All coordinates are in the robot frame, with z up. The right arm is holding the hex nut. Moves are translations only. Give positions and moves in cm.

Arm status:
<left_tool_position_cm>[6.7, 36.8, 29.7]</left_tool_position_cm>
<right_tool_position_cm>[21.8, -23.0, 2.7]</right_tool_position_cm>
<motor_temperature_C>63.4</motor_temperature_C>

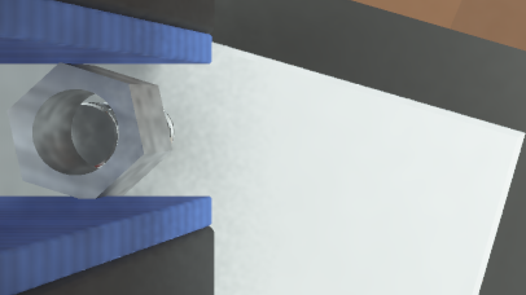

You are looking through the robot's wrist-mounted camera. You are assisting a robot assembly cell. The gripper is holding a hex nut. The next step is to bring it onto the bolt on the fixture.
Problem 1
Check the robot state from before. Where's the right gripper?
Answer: [21.8, -23.0, 2.7]
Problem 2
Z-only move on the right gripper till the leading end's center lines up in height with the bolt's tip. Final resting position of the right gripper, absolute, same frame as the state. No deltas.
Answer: [21.8, -23.0, 2.6]
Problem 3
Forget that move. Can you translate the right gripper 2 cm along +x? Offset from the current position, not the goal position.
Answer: [2.0, 0.0, 0.0]
